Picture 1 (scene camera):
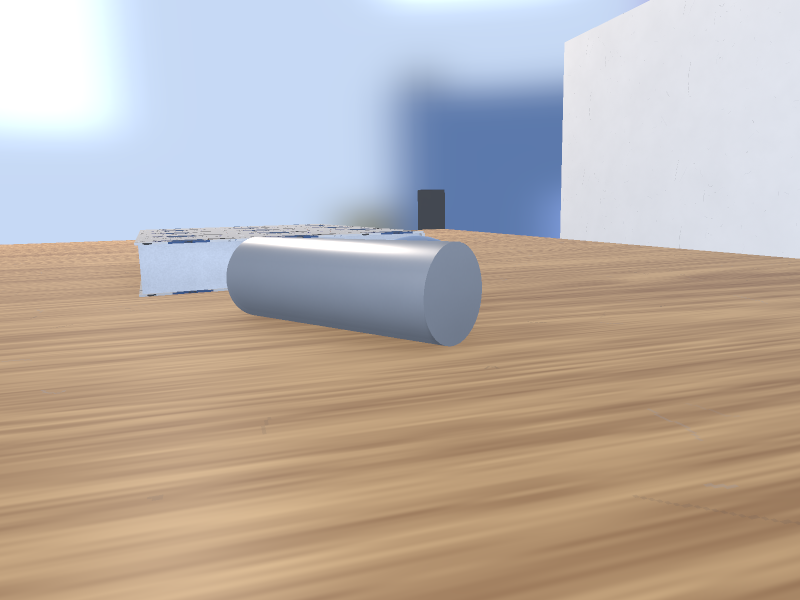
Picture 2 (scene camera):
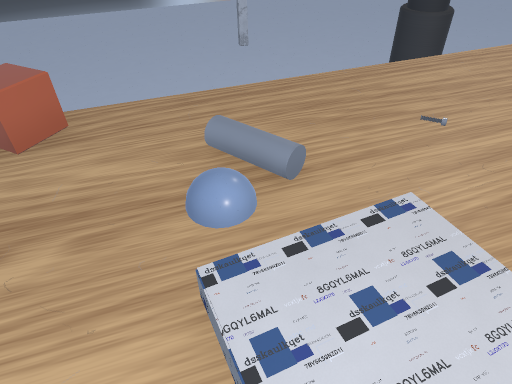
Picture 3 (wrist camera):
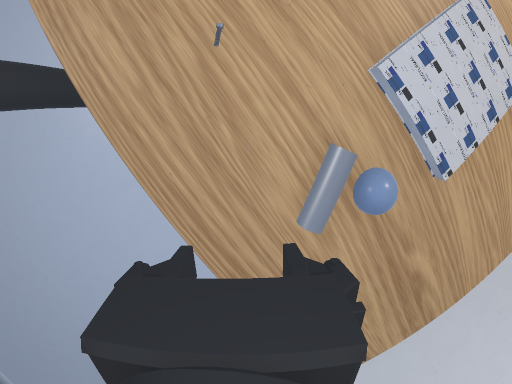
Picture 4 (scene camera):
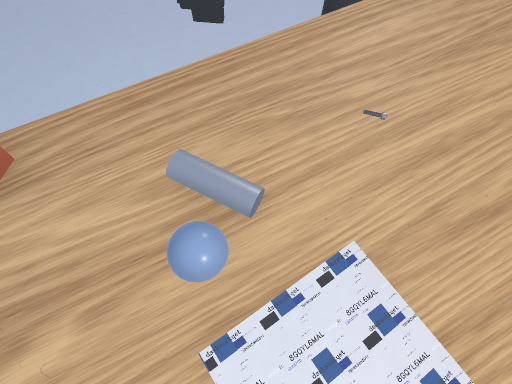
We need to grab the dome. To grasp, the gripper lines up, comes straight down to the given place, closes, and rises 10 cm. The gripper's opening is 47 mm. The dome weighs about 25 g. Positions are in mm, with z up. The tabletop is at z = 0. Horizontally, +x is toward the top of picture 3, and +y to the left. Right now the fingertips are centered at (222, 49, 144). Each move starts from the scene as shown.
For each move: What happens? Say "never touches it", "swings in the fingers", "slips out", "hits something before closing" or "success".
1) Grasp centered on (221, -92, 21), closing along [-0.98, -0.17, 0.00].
slips out
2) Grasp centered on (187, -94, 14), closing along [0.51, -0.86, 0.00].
hits something before closing
